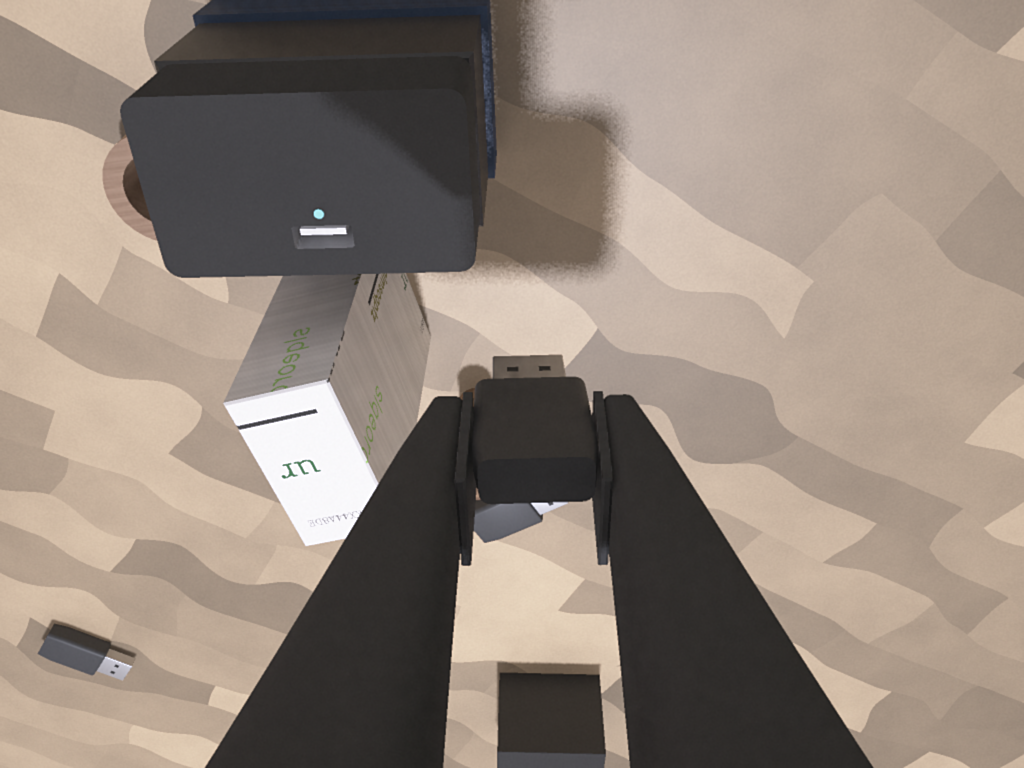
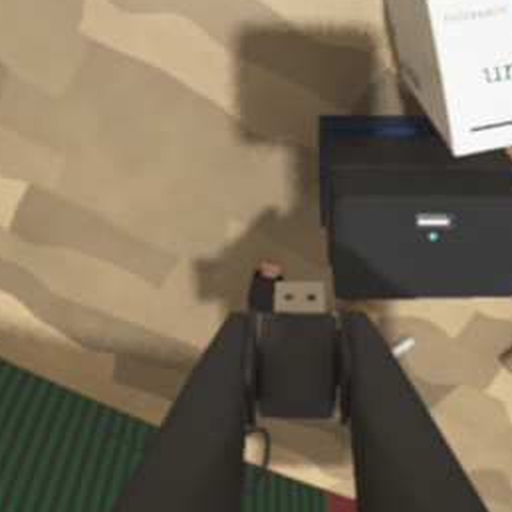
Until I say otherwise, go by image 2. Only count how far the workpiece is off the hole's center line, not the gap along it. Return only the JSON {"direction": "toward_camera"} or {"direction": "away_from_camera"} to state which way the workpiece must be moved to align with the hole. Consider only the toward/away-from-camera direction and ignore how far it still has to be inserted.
{"direction": "away_from_camera"}
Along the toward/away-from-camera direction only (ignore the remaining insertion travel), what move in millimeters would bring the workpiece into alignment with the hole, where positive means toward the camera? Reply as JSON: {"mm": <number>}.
{"mm": -14.6}
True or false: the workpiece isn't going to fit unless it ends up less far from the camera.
False
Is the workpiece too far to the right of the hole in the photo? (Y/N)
N
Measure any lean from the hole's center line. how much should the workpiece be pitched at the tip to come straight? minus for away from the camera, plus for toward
-9°
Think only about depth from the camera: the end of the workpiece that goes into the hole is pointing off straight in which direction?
Toward the camera
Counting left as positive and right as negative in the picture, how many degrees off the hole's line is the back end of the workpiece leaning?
4°
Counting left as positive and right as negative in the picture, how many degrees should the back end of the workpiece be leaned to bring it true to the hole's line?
-4°
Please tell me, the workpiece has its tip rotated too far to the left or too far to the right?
Too far to the right.
